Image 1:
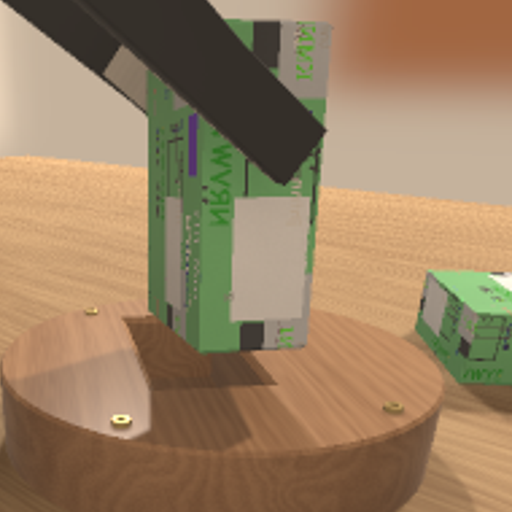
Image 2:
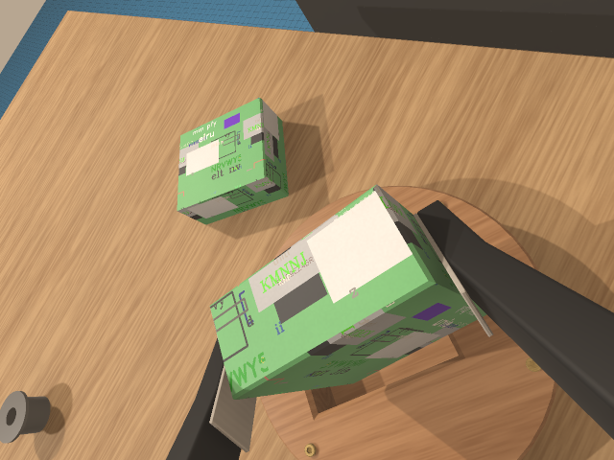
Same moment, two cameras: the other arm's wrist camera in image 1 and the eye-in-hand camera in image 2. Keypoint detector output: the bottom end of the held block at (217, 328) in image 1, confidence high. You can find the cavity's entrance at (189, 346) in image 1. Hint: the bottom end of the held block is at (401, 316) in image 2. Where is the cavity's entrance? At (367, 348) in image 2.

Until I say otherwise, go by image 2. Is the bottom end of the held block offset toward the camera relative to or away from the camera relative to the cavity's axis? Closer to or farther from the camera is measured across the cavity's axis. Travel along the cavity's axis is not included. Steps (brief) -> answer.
Image 2: leading end at (401, 316), cavity at (367, 348)
Image 1: leading end at (217, 328), cavity at (189, 346)
Let g be the gap along the axis, d the offset away from image 2's camera, and s the offset downward in image 2
s ≈ -16.0 mm
In image 2 it looks -11.3 mm out along the axis: 0.33 g + 0.93 d + 0.13 s = -11.3
In image 1 it looks 5.1 mm out along the axis: 0.95 g + 0.29 d + 0.15 s = 5.1
Solving: g = 12.2 mm, d = -14.3 mm
=> Toward
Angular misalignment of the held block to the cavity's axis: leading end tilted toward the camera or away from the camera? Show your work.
Leading end at (401, 316)
50 mm back along its center line: (337, 303)
If it were straight, that would be at (355, 293)
The difference has a component of 14.5 px away from the camera
At about 3.28 px/mm, that's 14.5 / 3.28 = 4.4 mm
Its back end leans asin(4.4 / 50) = 5° that way, so its leading end points toward the camera
=> Toward
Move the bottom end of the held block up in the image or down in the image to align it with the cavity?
Down
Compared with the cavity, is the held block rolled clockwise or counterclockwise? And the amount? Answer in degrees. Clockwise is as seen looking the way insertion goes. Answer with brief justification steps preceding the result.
Across its leading end, its midline runs from (386, 288) to (417, 347)
Matched to the cavity, that would run from (388, 287) to (416, 348)
So it's rolled about 3° counterclockwise
=> Counterclockwise, 3°
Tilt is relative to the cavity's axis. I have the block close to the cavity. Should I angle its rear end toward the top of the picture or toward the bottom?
Top
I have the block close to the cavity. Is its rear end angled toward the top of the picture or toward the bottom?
Bottom
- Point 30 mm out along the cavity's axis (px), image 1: (193, 249)
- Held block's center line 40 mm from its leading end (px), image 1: (222, 174)
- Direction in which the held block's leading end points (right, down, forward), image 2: [0.56, 0.25, 0.79]
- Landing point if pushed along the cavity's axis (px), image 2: (409, 320)
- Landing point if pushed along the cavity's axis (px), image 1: (214, 370)
